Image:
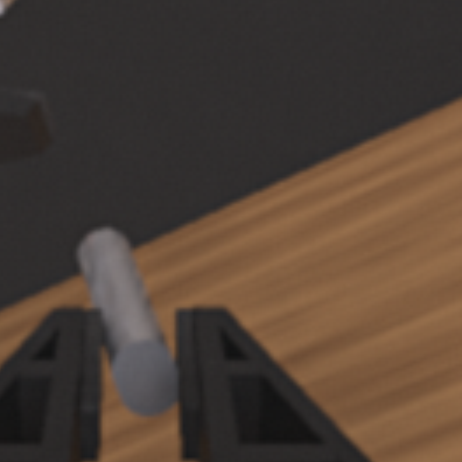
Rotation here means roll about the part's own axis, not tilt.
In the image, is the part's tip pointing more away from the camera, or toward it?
Away
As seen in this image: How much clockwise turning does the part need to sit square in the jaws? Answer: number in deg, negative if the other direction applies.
18
